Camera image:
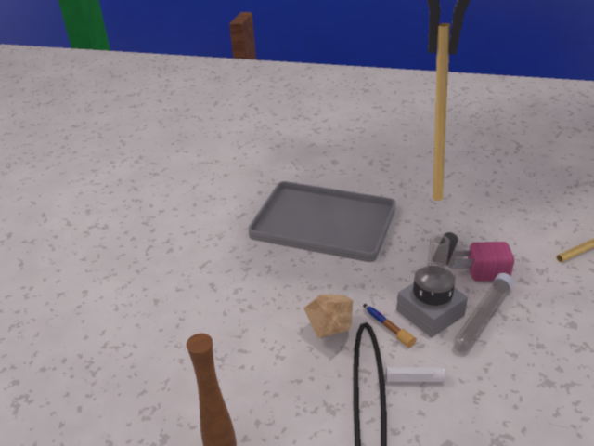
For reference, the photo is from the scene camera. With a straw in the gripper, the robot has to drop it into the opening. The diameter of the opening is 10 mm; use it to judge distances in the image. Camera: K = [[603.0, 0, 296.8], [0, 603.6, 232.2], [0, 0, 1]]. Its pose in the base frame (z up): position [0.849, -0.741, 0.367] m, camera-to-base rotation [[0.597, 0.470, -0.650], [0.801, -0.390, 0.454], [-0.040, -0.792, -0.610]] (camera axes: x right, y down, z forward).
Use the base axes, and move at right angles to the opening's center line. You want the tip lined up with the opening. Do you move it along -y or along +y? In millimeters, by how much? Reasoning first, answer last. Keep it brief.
Move right ≈ 6.1 mm, along [0.78, 0.62, 0.00]
Move farther from the camera ≈ -34.1 mm, along [-0.62, 0.78, 0.00]
y: 6.1 × 0.62 + -34.1 × 0.78 = -22.8 mm
Answer: 22.8 mm -y
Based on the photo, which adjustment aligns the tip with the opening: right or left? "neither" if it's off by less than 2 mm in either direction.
right
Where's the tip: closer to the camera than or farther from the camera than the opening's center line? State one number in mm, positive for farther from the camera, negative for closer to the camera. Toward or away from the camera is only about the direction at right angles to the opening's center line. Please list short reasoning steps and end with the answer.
Tip at (437, 198), opening at (439, 240)
Gap along the axis ≈ 19.0 mm
Pushed straight in, it lands at (435, 215)
Its miss has a component of 23.7 px farther from the camera
Scale that way ≈ 0.69 px/mm
Offset = 23.7 / 0.69 = 34.3 mm
Answer: 34.3
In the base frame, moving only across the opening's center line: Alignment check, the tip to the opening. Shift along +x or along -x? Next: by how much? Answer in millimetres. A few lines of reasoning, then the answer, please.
Move right ≈ 6.1 mm, along [0.78, 0.62, 0.00]
Move farther from the camera ≈ -34.1 mm, along [-0.62, 0.78, 0.00]
x: 6.1 × 0.78 + -34.1 × -0.62 = 25.9 mm
Answer: 25.9 mm +x
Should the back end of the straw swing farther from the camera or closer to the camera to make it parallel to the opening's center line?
closer
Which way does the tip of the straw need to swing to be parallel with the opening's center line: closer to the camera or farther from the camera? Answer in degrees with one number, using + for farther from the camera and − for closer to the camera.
4
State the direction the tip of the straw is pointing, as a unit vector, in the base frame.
[0.10, 0.00, -1.00]
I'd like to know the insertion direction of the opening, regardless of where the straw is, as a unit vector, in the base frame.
[0.00, 0.00, -1.00]
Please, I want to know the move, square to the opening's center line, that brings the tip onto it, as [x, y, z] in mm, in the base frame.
[26.1, -22.8, 0.0]
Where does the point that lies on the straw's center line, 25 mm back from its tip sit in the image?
(438, 172)
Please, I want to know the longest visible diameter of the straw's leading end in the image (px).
10
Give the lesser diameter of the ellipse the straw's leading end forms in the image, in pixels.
5
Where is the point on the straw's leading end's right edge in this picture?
(442, 198)
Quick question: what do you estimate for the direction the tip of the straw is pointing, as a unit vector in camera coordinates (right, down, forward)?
[0.10, 0.83, 0.54]
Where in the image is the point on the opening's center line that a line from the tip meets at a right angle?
(442, 222)
